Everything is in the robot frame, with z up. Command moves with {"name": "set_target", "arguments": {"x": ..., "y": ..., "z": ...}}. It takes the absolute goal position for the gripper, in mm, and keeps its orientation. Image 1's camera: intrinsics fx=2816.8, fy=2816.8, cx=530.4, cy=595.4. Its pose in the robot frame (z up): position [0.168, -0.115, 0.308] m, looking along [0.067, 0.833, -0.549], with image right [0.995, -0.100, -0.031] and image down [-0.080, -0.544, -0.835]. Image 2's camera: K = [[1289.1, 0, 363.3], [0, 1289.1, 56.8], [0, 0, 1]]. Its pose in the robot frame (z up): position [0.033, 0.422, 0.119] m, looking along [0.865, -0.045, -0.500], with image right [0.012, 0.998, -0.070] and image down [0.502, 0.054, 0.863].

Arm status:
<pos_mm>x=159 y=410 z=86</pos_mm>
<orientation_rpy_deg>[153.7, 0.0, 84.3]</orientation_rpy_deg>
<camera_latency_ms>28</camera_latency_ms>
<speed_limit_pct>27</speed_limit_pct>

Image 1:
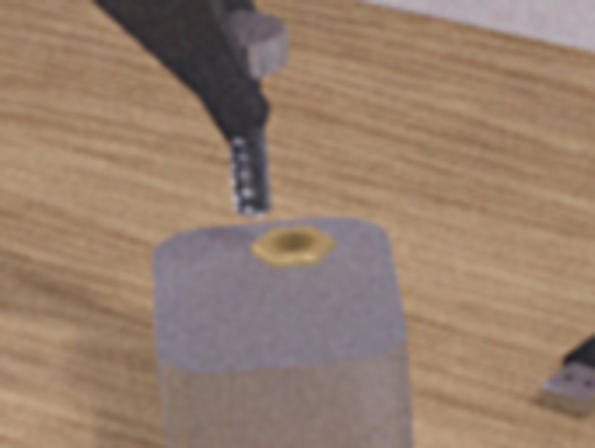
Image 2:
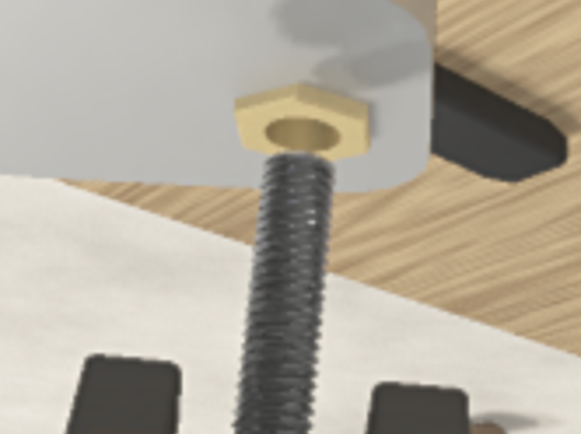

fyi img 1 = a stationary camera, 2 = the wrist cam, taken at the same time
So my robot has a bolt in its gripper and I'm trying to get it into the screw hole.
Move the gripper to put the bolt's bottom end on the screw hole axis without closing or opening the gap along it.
{"name": "set_target", "arguments": {"x": 166, "y": 409, "z": 86}}
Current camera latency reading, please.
28 ms
